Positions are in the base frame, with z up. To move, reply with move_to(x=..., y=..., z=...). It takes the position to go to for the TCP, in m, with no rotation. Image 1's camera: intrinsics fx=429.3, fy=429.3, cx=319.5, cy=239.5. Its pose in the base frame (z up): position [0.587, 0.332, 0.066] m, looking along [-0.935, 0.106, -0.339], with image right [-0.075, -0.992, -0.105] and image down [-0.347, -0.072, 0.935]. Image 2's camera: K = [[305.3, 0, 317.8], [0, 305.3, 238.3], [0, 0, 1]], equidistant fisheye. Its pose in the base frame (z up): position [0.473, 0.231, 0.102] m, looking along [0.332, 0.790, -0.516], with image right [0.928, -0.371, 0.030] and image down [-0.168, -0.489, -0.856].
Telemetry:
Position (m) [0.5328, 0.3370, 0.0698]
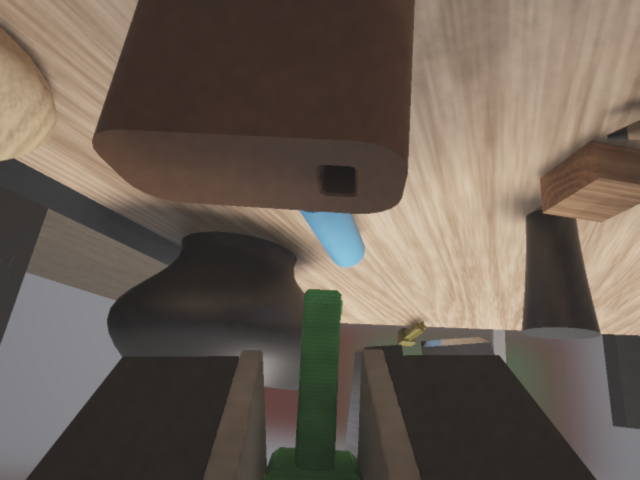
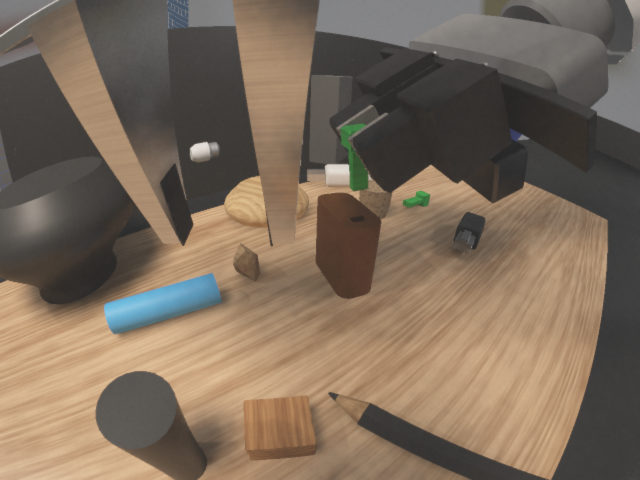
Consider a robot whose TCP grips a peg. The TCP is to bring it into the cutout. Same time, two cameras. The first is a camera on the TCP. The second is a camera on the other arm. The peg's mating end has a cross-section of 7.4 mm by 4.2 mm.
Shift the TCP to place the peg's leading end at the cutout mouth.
move_to(x=0.5338, y=0.3365, z=0.0554)

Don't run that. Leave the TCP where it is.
move_to(x=0.5328, y=0.3370, z=0.0698)
